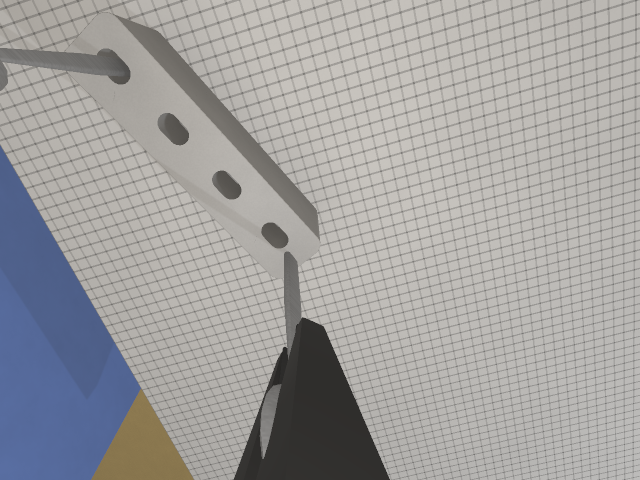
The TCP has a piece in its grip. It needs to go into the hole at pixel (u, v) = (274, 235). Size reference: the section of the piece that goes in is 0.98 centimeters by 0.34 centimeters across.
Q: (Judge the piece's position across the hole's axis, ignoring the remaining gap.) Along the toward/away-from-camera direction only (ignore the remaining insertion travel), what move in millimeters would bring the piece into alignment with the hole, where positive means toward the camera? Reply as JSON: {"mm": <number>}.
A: {"mm": 9.3}
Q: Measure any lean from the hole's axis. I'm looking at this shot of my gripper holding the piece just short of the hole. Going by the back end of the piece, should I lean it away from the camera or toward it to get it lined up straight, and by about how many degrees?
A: Away from the camera, 3°
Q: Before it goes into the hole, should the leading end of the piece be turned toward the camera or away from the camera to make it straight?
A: toward
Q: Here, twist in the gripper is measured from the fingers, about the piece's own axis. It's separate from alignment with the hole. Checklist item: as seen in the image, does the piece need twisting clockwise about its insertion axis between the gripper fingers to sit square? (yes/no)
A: No
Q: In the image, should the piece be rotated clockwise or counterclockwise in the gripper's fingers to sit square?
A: counterclockwise
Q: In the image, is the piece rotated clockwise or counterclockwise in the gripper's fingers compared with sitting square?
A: clockwise
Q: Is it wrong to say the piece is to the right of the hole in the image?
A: No
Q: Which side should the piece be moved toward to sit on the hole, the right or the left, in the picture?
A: left
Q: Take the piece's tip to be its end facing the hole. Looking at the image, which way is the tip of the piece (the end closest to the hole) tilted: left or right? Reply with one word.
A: left
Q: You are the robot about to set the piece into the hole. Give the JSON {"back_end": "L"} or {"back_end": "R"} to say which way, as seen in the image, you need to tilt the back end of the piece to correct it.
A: {"back_end": "L"}
